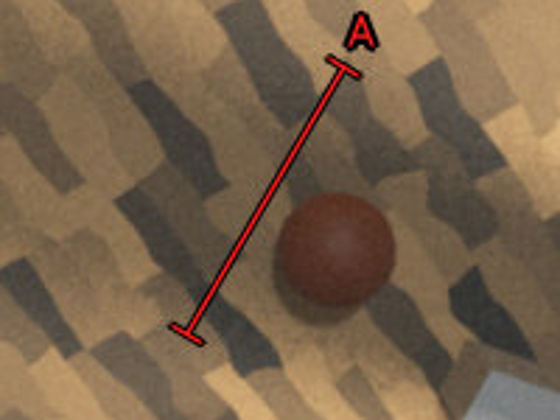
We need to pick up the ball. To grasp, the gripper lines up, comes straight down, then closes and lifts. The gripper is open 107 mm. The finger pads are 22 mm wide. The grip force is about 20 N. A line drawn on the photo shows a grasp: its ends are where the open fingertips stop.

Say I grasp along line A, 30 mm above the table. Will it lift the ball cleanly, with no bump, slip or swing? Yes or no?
No
